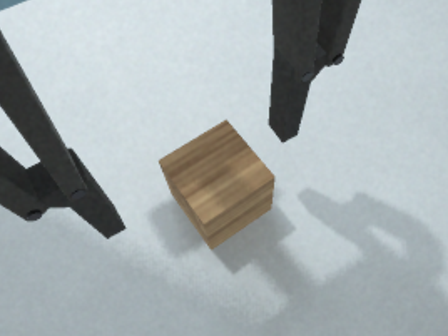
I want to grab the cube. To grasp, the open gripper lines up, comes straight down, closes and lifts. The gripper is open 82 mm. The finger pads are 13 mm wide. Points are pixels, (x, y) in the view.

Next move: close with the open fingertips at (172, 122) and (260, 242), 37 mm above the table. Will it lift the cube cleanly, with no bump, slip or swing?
Yes.
